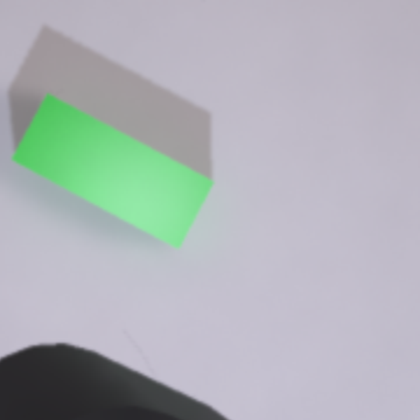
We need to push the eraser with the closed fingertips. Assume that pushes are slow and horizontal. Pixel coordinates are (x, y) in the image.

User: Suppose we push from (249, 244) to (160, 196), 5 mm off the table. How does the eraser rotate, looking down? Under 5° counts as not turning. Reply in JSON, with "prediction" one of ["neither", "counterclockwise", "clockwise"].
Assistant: {"prediction": "neither"}
